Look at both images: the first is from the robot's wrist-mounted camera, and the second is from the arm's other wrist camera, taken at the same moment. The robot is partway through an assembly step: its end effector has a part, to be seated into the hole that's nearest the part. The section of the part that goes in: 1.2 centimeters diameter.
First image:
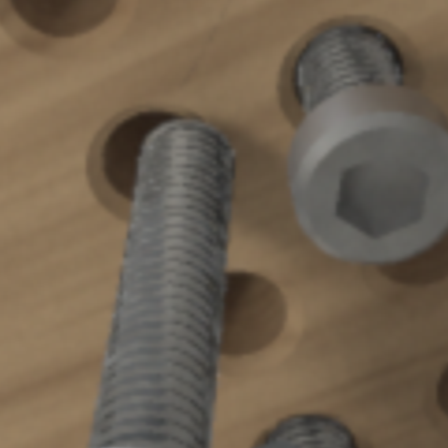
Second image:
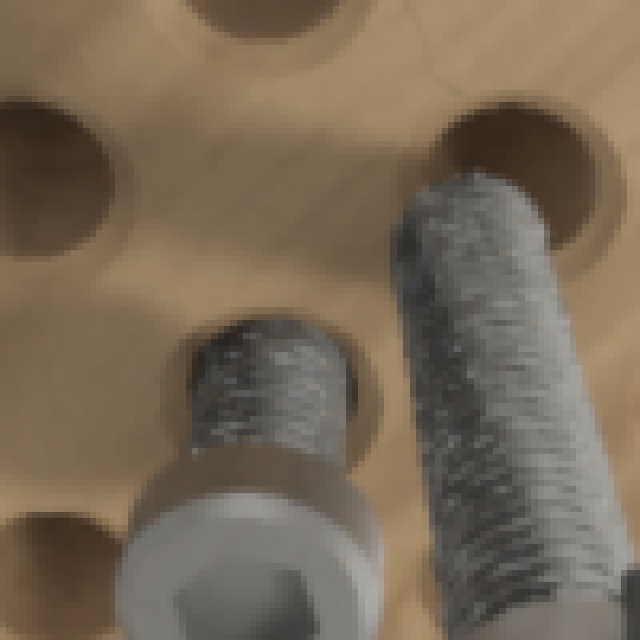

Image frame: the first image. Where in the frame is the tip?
(188, 159)

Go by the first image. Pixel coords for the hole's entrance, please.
(155, 166)

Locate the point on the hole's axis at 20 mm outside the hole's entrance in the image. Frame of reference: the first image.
(159, 247)

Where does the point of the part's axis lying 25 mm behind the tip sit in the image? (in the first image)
(173, 270)

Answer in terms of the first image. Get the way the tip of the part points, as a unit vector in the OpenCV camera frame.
[0.14, -0.58, 0.80]

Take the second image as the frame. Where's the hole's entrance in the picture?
(509, 197)

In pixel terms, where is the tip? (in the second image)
(466, 244)

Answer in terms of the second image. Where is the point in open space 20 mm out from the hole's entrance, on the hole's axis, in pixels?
(512, 329)

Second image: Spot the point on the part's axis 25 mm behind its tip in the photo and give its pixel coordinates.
(498, 394)

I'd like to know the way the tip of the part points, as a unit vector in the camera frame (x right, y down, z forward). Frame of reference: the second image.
[-0.06, -0.44, 0.89]

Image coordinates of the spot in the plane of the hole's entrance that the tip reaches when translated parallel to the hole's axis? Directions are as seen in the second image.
(466, 233)

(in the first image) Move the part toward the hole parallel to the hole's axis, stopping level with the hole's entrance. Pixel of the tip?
(187, 152)

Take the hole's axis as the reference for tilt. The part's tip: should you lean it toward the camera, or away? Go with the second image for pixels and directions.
toward

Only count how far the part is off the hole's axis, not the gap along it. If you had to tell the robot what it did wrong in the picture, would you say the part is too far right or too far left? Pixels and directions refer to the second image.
I'd say it's too far left.

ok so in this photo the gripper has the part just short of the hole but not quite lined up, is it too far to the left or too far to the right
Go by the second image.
too far to the left

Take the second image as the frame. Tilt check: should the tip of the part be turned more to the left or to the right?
right

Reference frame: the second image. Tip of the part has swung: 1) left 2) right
1

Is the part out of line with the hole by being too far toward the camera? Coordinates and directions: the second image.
No

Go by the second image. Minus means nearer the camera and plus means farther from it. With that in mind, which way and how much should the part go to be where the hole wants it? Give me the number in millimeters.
-3.0 mm

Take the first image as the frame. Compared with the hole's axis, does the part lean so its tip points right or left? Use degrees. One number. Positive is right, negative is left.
6.2

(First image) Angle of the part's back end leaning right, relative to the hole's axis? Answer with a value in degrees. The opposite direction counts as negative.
-6.2

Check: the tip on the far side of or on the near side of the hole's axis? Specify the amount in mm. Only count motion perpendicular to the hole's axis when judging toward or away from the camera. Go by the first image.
1.5 mm to the near side
